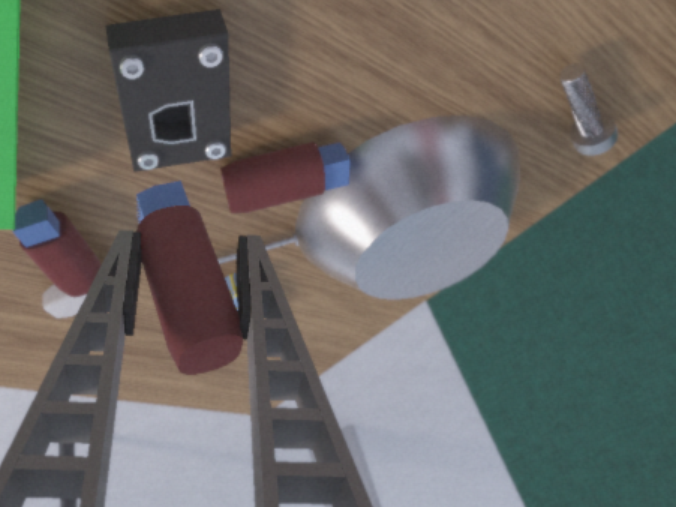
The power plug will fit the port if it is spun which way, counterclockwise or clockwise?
counterclockwise

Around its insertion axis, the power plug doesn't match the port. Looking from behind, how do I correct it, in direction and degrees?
Counter-clockwise by 6.2°

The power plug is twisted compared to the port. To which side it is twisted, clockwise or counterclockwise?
Clockwise

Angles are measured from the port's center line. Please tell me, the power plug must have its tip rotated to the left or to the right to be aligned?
To the right.

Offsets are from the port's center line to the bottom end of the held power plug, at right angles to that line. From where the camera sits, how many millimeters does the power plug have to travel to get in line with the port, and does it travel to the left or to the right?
8.2 mm, to the right

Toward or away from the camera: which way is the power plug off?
Toward the camera

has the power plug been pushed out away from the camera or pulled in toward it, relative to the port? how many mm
pulled in toward the camera, 9.3 mm

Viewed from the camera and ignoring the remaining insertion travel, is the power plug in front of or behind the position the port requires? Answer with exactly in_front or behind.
in_front

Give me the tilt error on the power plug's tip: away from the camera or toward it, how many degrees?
Toward the camera, 5.2°

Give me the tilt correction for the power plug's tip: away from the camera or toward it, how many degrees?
Away from the camera, 5.2°

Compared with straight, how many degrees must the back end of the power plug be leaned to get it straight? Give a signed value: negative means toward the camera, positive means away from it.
-5.2°
